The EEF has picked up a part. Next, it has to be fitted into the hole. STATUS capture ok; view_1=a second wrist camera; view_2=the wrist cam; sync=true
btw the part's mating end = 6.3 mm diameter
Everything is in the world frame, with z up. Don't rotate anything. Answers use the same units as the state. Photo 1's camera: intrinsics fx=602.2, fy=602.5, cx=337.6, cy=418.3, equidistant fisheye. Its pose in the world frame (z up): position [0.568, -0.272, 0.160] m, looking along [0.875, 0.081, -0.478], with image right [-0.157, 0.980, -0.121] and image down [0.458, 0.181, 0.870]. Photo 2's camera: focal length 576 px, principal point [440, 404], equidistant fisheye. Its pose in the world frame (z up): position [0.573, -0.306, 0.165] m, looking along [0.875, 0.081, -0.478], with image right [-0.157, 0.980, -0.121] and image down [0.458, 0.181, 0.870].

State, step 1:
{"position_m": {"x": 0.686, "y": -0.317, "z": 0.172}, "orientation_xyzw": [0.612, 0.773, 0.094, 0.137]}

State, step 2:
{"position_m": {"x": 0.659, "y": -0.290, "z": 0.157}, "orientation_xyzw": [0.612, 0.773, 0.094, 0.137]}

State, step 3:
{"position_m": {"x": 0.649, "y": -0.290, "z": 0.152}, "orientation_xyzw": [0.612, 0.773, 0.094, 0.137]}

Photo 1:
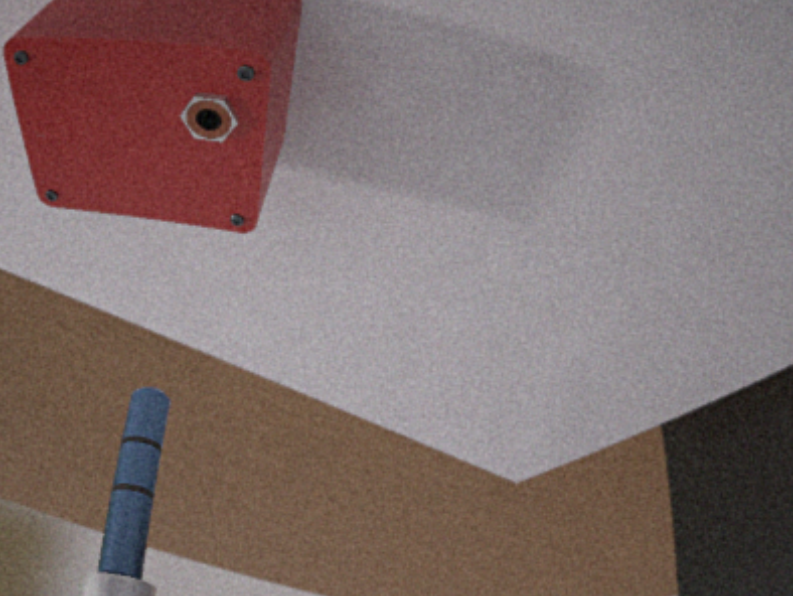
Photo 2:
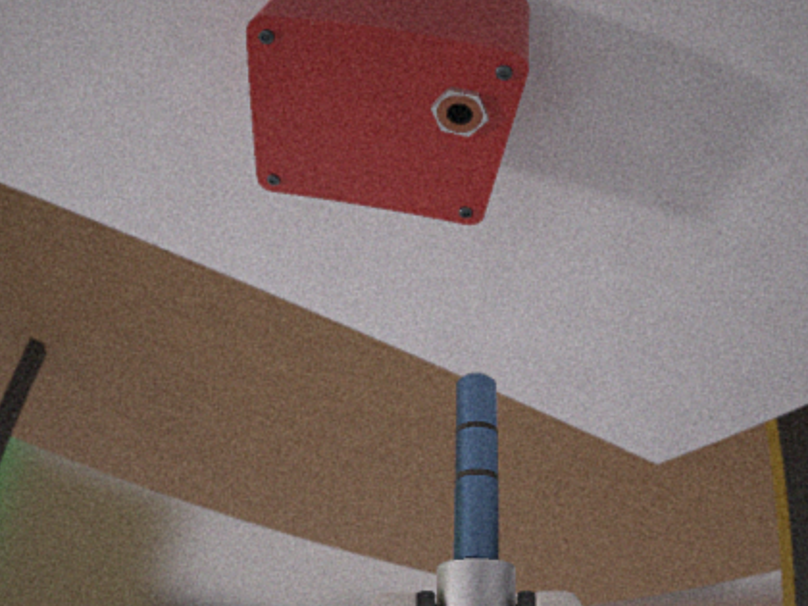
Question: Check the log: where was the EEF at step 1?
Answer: {"x": 0.686, "y": -0.317, "z": 0.172}
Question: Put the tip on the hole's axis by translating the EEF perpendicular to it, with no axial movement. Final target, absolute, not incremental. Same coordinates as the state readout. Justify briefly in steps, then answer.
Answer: Now at {"x": 0.649, "y": -0.290, "z": 0.152}
Move by {"x": 0.001, "y": -0.010, "z": 0.000}
x: 0.649 + 0.001 = 0.650
y: -0.290 - 0.010 = -0.300
z: 0.152 + 0.000 = 0.152
Answer: {"x": 0.650, "y": -0.300, "z": 0.152}
